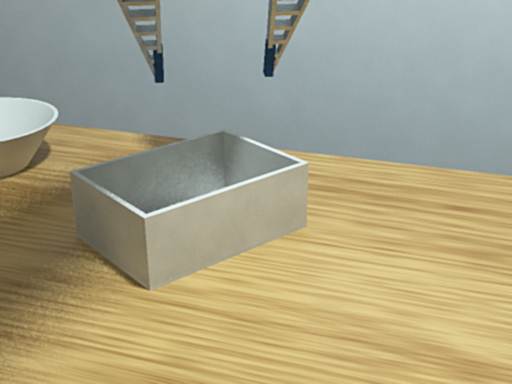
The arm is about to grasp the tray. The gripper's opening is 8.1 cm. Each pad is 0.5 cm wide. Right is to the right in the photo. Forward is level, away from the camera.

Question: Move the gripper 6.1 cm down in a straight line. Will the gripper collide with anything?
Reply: Yes.
